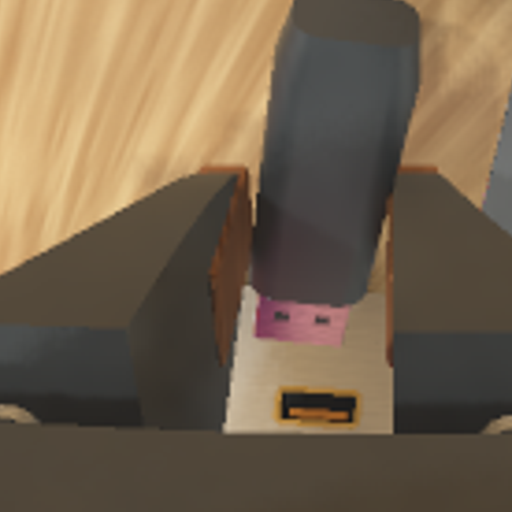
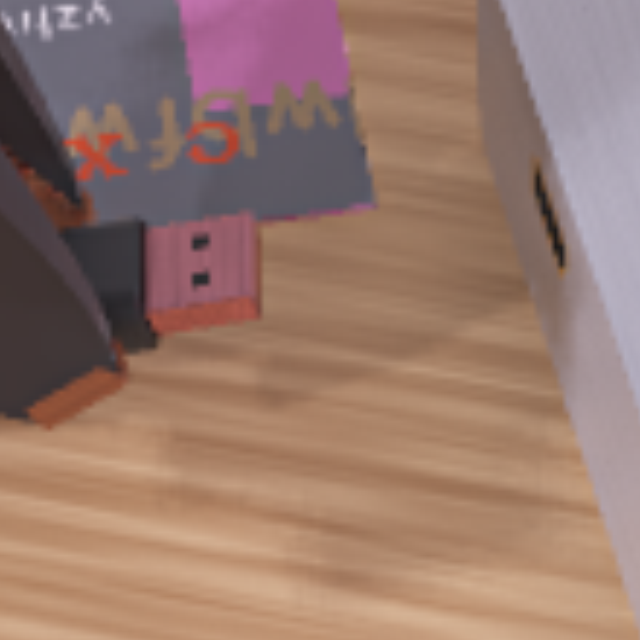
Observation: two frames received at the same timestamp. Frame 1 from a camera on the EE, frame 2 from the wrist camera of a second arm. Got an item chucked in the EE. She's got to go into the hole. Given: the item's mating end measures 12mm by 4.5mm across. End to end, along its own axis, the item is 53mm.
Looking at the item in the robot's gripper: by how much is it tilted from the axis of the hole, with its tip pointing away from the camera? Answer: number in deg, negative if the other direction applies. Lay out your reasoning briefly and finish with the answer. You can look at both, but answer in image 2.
If it were straight, the item would be seen about 85° from end-on
It's seen about 100° from end-on
Its rear end leans 100 - 85 = 15° farther from the camera, so its tip points closer to the camera
So: -15
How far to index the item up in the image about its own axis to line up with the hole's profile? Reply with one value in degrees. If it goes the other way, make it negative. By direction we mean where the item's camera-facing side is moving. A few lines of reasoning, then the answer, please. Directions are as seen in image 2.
Across its tip, its midline runs from x=256, y=223 to x=257, y=307
Matched to the hole, that would run from x=255, y=220 to x=258, y=309
So it's rolled about 4° up in the image
So: -4
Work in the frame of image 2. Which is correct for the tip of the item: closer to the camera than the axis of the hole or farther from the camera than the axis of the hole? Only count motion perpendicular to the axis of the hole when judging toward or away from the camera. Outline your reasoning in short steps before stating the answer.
Image 2: tip at x=256, y=264, hole at x=549, y=217
Image 1: tip at x=297, y=330, hole at x=317, y=407
Let g be the gap along the axis, d the offset away from image 2's camera, and s the offset downward in image 2
s ≈ -0.8 mm
In image 2 it looks 32.6 mm out along the axis: 0.98 g + 0.19 d = 32.6
In image 1 it looks -0.4 mm across the axis (right is positive): 0.8 d - 0.59 s = -0.4
Solving: g = 33.5 mm, d = -1.1 mm
So: Closer
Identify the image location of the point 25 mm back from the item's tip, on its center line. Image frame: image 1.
x=320, y=206
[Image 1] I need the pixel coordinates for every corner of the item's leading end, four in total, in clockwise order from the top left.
x=255, y=312, x=342, y=321, x=341, y=347, x=252, y=339
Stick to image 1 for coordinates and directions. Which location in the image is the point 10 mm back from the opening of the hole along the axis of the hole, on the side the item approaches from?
x=312, y=384
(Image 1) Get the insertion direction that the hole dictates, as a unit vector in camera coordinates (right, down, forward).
[0.01, 0.54, 0.84]
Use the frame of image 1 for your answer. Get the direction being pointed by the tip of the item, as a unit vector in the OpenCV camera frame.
[-0.18, 0.68, 0.71]
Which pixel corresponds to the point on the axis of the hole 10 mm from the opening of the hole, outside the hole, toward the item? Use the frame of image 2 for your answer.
x=462, y=233
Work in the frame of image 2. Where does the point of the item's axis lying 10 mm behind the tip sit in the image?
x=168, y=279
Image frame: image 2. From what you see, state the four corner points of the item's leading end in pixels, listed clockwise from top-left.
x=251, y=210, x=261, y=235, x=262, y=319, x=252, y=294
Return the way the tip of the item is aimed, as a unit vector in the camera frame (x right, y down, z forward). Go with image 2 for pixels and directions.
[0.98, -0.16, -0.09]
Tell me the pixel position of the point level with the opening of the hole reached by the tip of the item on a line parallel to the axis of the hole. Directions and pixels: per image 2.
x=549, y=209
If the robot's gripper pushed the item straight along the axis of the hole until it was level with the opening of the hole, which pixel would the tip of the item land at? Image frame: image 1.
x=317, y=414
